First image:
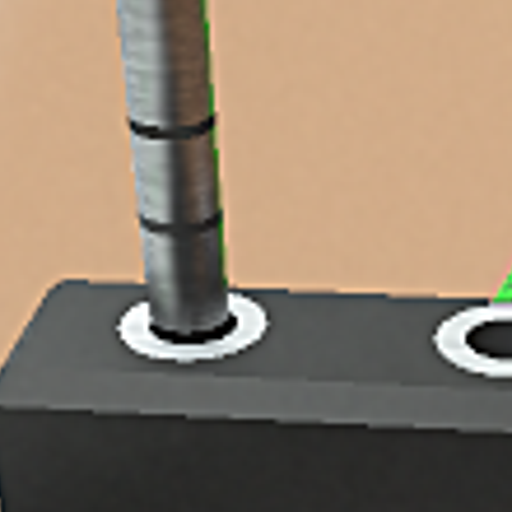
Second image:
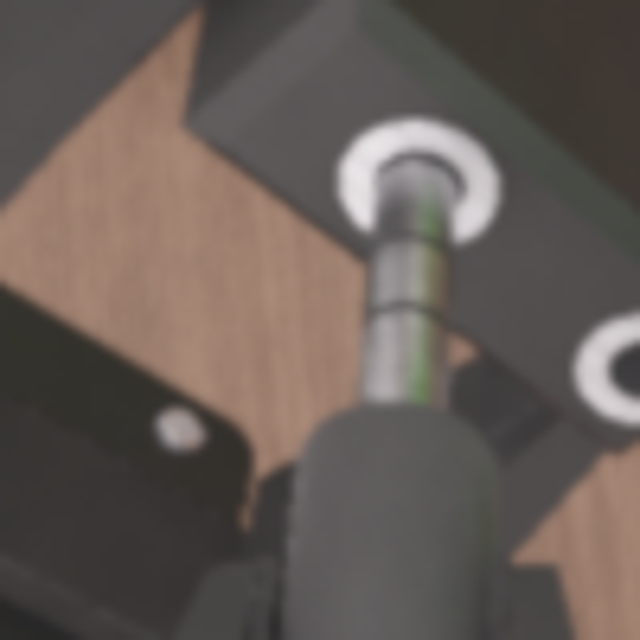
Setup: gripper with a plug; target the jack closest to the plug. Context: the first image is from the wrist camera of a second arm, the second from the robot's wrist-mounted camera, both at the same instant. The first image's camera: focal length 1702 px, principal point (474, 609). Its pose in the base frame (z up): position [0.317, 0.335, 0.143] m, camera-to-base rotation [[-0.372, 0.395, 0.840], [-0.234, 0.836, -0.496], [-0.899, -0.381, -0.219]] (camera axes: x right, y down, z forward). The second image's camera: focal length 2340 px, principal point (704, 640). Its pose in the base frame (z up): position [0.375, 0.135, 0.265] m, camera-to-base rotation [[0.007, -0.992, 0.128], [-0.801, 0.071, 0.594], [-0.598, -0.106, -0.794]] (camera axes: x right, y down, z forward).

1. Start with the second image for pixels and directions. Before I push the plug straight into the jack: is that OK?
Yes. It's lined up and straight, so push it straight in.

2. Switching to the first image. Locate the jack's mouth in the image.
(193, 324)

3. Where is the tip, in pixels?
(190, 323)

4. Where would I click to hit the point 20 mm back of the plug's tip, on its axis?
(168, 77)

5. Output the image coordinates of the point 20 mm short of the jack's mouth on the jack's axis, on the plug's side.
(168, 78)

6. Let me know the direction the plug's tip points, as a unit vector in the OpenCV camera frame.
[-0.02, 0.79, 0.61]

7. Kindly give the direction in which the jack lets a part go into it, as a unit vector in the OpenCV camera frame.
[-0.01, 0.79, 0.61]

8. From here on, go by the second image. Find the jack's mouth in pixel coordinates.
(419, 186)

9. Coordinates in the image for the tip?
(415, 187)

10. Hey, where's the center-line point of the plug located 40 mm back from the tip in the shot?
(390, 583)

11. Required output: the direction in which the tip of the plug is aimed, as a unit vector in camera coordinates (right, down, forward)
[-0.04, -0.76, 0.65]

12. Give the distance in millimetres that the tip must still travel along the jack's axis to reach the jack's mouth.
0.2 mm

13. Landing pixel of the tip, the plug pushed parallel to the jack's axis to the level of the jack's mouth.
(415, 186)

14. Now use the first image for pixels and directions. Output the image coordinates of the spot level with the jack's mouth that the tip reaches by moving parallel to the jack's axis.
(190, 325)

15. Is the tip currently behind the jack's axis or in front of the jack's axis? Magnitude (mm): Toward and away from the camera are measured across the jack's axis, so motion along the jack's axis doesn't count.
In front, 0.1 mm
